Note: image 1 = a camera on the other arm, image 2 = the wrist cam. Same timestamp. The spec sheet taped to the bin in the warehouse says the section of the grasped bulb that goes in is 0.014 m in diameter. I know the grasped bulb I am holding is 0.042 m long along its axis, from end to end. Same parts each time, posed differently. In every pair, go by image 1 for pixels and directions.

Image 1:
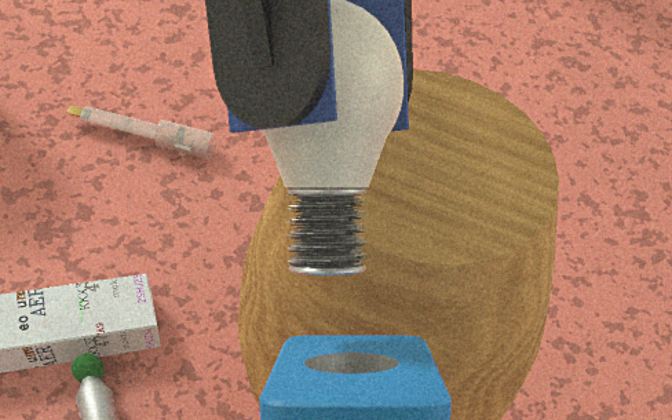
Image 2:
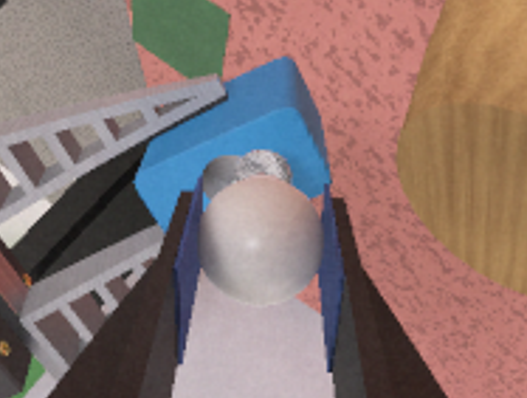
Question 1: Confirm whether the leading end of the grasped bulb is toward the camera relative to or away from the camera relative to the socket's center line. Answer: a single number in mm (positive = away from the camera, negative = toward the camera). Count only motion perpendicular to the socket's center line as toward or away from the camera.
11.7

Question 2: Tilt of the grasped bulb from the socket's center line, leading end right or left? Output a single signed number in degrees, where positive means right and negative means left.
0

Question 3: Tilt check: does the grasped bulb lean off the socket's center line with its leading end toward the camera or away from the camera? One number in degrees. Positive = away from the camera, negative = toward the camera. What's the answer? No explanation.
0

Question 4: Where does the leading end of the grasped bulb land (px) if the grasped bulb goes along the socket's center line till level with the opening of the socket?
(328, 348)

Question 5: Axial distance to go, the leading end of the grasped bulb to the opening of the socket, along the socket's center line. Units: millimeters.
13.6 mm

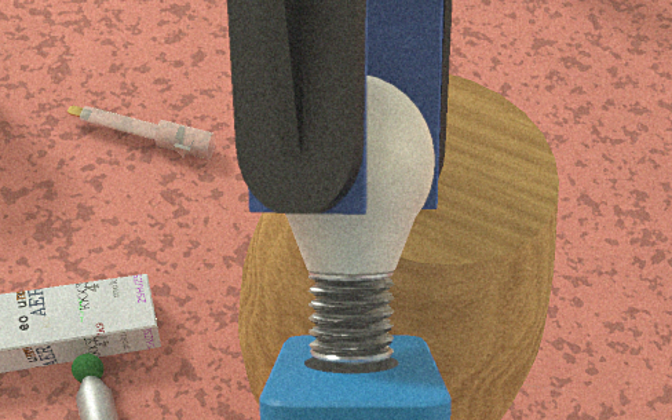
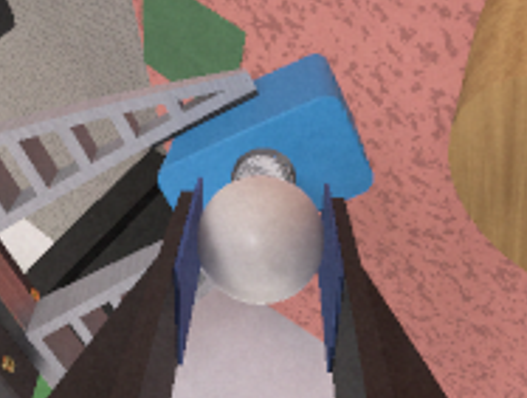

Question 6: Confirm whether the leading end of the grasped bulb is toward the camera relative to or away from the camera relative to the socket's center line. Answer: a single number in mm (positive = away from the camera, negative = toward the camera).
0.0

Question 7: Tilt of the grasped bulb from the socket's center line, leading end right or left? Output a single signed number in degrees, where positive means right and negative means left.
0

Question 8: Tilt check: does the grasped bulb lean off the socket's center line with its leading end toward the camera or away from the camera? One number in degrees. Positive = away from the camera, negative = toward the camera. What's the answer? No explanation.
0

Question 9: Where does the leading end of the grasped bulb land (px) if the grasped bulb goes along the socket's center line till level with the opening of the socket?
(351, 362)

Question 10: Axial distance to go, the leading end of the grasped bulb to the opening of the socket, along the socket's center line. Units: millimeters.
1.2 mm

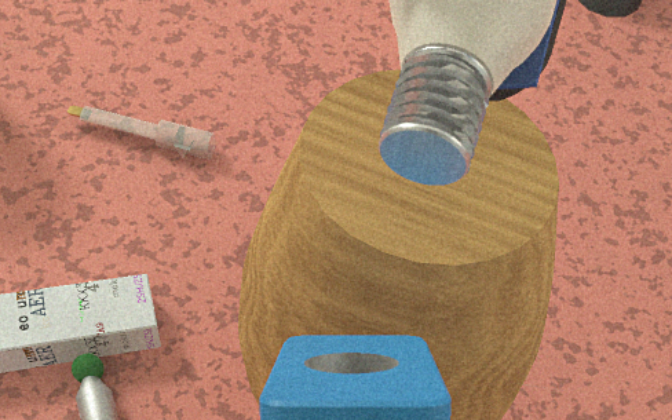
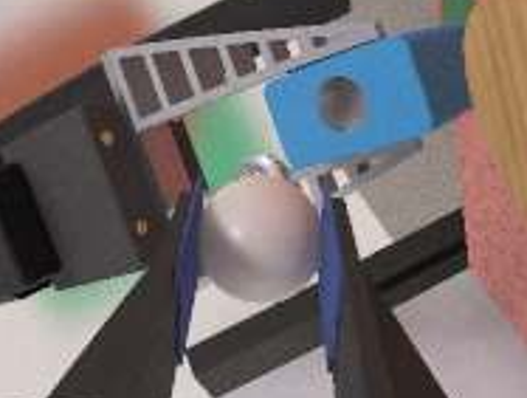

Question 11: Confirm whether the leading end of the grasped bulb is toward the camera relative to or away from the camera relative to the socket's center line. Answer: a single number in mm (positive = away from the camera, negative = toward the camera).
-7.2

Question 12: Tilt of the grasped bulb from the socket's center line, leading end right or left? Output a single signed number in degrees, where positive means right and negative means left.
-15

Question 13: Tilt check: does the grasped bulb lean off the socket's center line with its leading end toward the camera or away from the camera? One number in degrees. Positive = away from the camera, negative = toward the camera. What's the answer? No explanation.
-32

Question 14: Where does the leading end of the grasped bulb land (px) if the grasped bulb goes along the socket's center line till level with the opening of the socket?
(417, 373)

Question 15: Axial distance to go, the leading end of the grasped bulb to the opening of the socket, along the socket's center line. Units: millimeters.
31.5 mm

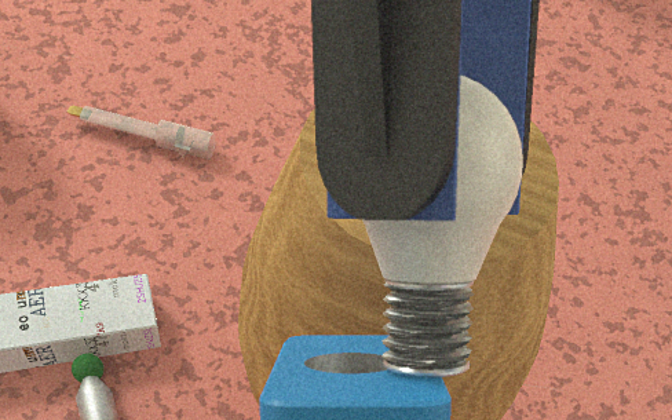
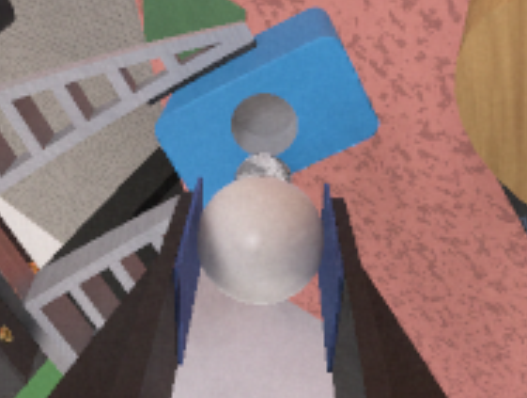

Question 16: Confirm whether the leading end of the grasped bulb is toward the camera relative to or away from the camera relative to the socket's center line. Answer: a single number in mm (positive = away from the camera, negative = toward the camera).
-5.7

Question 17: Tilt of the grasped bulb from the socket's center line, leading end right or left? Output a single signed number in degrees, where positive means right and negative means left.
0

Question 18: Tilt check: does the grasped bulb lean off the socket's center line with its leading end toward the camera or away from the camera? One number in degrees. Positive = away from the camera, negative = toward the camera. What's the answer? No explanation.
0

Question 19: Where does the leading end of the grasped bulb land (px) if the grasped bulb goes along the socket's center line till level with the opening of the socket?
(425, 371)

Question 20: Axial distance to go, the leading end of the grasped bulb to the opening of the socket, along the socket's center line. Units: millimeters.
0.6 mm
